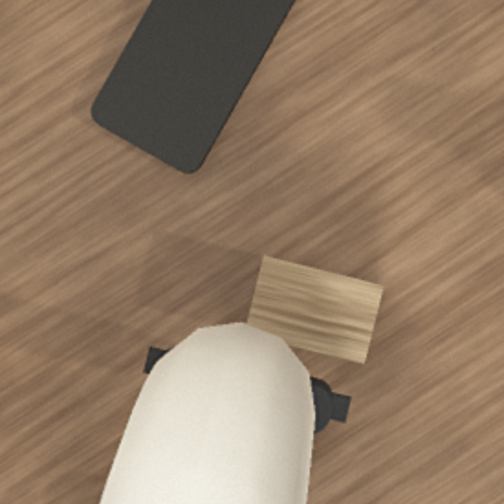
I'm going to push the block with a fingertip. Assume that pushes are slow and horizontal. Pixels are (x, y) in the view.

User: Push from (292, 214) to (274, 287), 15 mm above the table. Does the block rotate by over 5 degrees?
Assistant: Yes.
